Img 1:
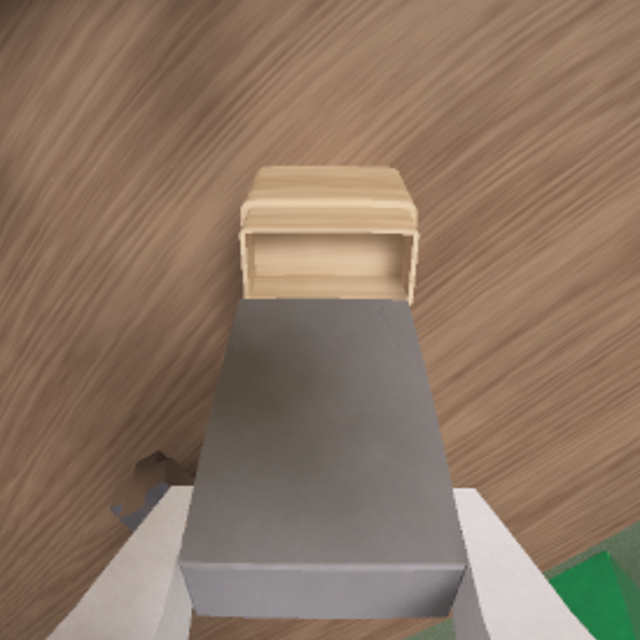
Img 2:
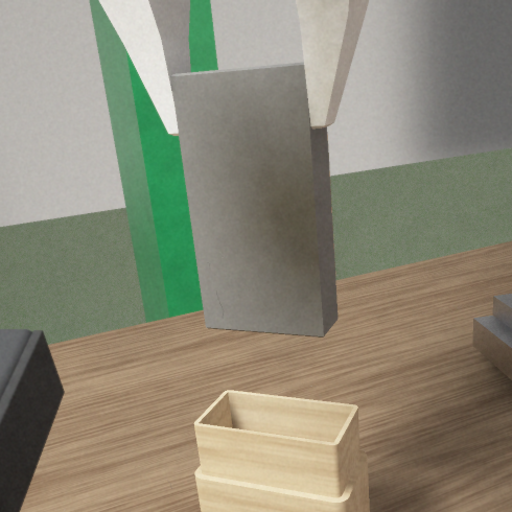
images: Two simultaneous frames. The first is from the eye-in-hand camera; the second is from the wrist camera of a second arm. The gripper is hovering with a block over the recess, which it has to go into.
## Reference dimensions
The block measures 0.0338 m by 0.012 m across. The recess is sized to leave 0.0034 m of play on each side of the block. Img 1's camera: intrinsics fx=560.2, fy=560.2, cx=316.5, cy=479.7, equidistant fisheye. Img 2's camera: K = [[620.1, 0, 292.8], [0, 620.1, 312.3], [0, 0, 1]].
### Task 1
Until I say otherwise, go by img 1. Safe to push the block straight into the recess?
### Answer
Yes. It's lined up and straight, so slide it straight in.
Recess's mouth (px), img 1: (329, 267)
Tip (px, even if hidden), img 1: (323, 322)
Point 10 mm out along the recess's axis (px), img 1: (329, 284)
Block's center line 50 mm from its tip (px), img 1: (323, 505)
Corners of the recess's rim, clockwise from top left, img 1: (244, 233), (413, 234), (407, 302), (249, 300)
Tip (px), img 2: (271, 324)
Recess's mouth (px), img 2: (276, 415)
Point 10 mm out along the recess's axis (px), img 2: (273, 384)
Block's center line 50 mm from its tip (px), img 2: (252, 133)
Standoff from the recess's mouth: 28 mm
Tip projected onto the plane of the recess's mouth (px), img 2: (280, 415)
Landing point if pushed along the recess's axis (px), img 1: (323, 267)
